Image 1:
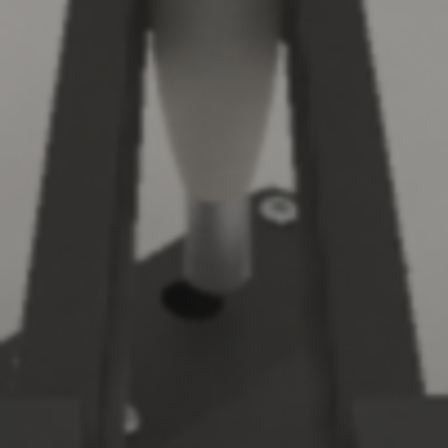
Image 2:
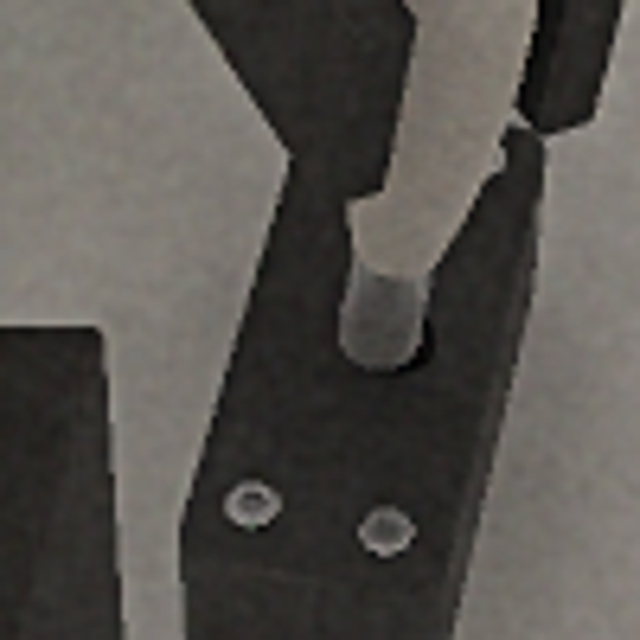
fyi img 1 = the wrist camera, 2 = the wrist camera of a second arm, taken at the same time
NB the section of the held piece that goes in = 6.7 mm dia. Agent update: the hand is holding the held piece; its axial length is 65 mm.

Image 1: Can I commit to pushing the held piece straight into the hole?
Not yet. Tilt the held piece's rear end 7 degrees to the right, pivoting on its tip. Move the held piece 2.2 mm to the left and 1.1 mm nearer to the camera. Then slide it straight in.
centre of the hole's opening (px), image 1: (192, 299)
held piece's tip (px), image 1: (217, 274)
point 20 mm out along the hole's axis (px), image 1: (215, 150)
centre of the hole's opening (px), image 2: (395, 341)
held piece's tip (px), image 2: (377, 339)
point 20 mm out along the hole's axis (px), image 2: (401, 200)
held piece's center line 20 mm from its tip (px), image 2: (410, 183)
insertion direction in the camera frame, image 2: [-0.05, 0.63, 0.77]
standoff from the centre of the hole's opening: 3.2 mm
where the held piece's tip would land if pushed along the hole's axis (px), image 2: (377, 360)
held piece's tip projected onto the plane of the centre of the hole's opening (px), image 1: (213, 296)

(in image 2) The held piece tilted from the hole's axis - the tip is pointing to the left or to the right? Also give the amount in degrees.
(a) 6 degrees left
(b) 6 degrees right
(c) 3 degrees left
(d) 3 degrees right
a

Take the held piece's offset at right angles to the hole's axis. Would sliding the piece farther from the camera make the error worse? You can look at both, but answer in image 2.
No
